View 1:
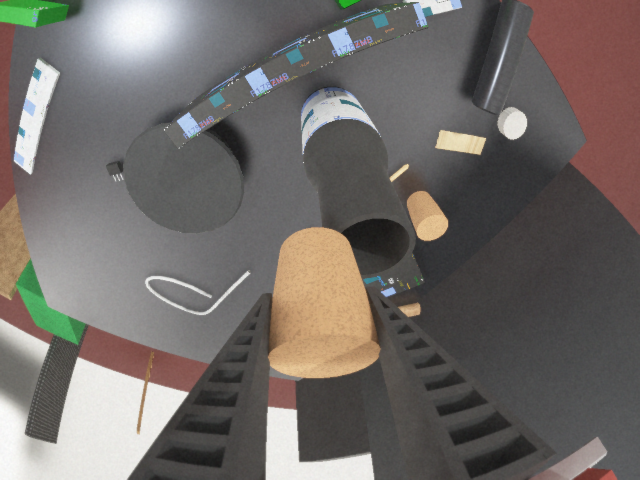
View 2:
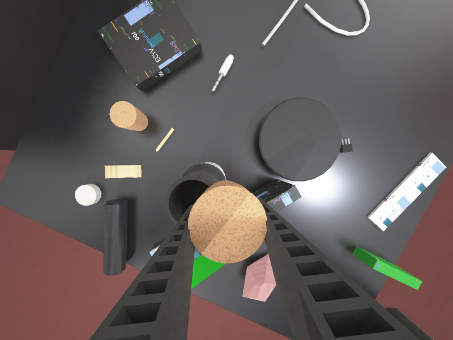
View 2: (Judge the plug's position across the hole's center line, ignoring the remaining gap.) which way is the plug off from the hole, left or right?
right
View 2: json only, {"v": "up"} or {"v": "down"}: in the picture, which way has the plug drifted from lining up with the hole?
{"v": "up"}
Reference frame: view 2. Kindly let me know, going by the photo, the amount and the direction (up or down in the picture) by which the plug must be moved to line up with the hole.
Down, 1.9 mm
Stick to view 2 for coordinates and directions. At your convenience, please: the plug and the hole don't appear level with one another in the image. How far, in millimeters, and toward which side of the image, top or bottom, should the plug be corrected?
Toward the bottom, 1.9 mm
